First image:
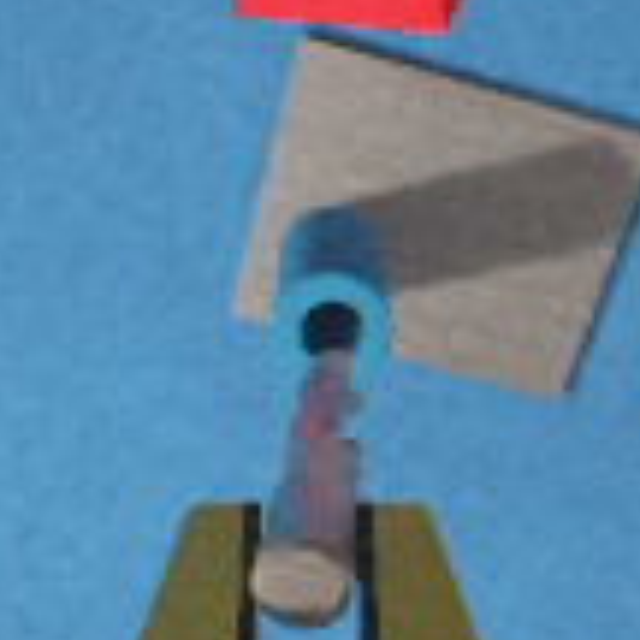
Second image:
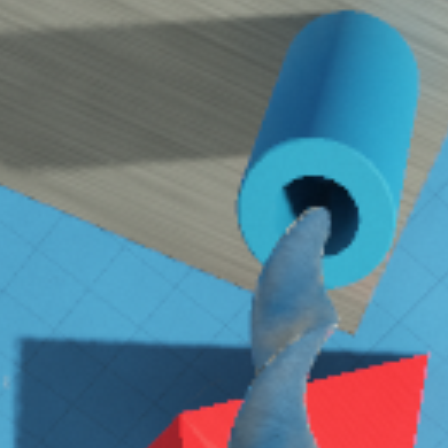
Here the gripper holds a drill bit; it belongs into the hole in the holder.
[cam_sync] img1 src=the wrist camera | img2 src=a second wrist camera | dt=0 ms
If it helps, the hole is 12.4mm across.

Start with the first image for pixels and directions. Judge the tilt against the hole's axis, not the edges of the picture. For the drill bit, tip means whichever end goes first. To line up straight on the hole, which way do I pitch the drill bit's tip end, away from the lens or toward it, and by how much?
Toward the lens, 7°
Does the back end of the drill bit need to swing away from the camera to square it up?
Yes
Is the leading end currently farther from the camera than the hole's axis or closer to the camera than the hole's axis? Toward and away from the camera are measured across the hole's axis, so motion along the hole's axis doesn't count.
Farther
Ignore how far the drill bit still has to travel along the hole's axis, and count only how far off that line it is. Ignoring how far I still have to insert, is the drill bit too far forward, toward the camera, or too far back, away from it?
It's too far back.
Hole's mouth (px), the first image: (332, 332)
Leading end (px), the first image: (333, 377)
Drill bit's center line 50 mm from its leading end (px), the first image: (321, 458)
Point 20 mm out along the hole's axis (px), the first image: (333, 368)
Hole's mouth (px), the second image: (315, 217)
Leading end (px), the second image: (305, 240)
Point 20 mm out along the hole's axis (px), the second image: (298, 282)
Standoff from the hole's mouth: 0.0146 m
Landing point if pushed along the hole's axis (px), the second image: (317, 193)
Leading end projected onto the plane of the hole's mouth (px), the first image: (332, 350)
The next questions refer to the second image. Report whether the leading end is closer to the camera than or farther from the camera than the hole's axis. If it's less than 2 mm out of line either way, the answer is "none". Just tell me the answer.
Closer
